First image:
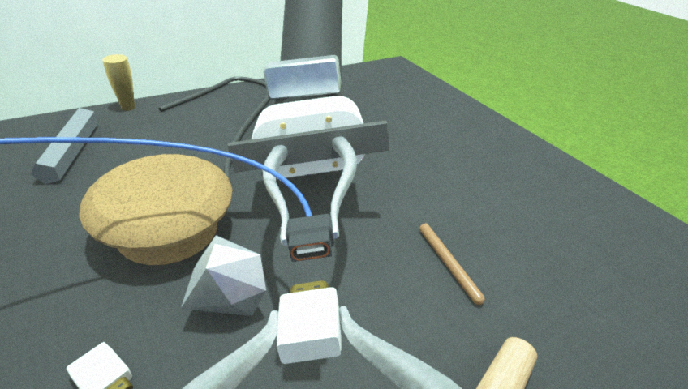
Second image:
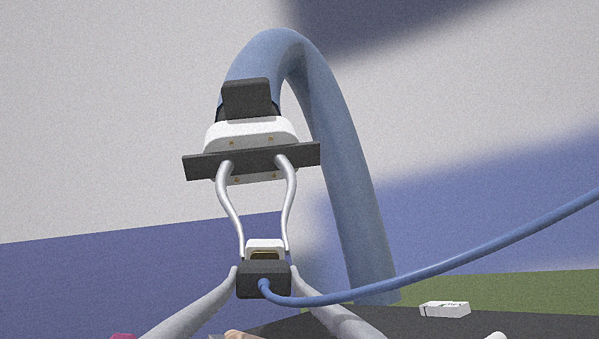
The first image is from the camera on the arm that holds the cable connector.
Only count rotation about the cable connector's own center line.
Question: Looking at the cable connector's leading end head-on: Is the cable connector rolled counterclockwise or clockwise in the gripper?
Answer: Clockwise
